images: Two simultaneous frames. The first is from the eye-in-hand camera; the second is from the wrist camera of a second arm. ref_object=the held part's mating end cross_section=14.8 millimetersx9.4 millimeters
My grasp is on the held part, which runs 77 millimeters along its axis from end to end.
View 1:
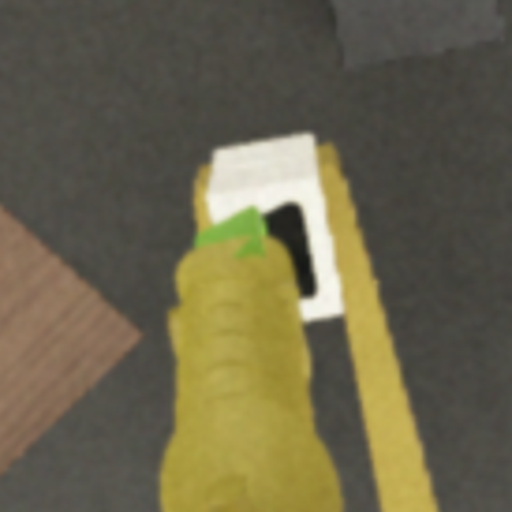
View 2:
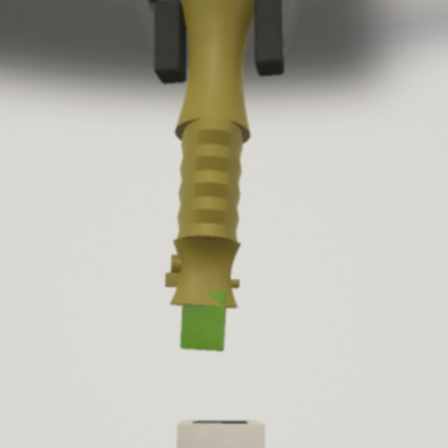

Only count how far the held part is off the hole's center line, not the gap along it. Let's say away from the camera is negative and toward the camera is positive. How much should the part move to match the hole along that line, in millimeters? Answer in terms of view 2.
+7.2 mm
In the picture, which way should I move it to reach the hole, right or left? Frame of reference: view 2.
right
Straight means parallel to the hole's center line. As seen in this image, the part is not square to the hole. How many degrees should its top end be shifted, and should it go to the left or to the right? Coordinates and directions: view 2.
3 degrees, to the left
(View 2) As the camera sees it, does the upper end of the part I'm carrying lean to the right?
Yes
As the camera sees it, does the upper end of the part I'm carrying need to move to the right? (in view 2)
No
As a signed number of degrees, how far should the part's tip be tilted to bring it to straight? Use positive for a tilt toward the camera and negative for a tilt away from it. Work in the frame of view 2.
+6°
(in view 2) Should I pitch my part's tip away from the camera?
No.
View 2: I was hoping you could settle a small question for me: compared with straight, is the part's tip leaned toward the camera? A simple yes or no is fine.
No
